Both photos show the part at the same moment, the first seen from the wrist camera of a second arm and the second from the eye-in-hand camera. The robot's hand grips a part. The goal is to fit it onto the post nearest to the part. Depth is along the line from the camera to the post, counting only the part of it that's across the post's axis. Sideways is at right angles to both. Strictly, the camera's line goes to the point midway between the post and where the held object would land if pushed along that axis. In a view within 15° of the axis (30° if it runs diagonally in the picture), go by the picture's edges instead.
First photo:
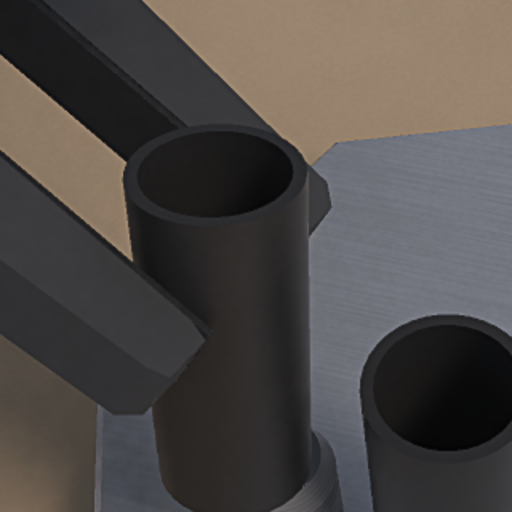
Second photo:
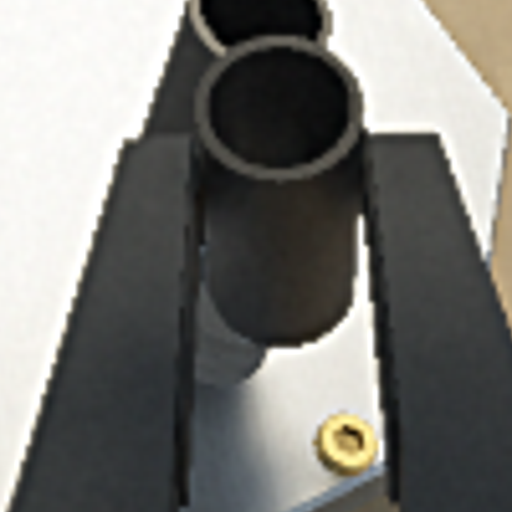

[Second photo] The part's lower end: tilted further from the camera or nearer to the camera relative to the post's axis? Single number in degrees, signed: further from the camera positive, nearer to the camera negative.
9.3

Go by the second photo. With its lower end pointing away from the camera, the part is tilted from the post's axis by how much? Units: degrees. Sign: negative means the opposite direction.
9.3
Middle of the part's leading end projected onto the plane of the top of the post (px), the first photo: [239, 476]
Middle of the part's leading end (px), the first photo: [236, 463]
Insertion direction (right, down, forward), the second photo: [-0.21, 0.56, 0.80]
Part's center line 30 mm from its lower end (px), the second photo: [279, 125]
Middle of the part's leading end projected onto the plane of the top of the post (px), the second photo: [277, 295]
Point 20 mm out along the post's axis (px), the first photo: [246, 341]
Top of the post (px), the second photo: [244, 275]

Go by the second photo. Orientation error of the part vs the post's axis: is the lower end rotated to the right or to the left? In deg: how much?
Right, 12.7°

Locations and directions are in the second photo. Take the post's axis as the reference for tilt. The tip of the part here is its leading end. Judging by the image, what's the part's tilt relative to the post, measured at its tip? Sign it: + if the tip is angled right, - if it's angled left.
12.7°
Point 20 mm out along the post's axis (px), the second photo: [295, 167]

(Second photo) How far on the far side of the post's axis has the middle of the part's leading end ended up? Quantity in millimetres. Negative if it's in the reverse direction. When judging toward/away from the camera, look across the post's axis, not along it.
-0.4

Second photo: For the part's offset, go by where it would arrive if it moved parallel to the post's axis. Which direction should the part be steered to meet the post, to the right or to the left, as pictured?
It should be steered to the left.
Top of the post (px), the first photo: [273, 455]
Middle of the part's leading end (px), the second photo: [283, 283]
